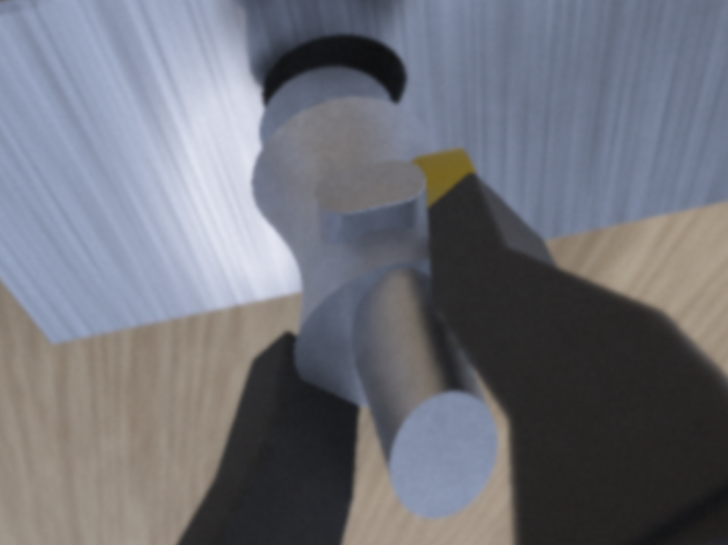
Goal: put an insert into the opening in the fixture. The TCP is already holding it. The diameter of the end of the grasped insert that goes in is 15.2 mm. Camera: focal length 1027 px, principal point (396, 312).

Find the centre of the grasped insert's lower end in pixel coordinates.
(325, 122)
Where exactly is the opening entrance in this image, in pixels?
(334, 89)
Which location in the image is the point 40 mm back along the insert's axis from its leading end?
(424, 404)
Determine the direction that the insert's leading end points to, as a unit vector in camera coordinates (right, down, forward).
[-0.26, -0.72, 0.64]
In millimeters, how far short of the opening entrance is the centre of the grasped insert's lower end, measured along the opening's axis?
4 mm
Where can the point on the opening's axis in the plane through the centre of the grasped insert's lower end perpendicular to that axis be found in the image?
(340, 113)
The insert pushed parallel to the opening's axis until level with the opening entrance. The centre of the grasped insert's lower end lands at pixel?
(321, 98)
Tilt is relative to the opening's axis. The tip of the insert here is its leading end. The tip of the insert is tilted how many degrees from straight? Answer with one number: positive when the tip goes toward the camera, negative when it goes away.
-10°
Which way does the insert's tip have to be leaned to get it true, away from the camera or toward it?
Toward
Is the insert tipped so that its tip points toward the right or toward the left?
Its tip points toward the left.
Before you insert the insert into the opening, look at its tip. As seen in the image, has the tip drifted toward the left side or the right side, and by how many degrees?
The left side, 5 degrees
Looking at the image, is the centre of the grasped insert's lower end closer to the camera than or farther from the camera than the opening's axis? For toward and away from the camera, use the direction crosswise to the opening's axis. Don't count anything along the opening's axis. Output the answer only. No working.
farther
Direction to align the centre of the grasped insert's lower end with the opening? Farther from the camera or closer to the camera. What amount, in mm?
closer, 1 mm
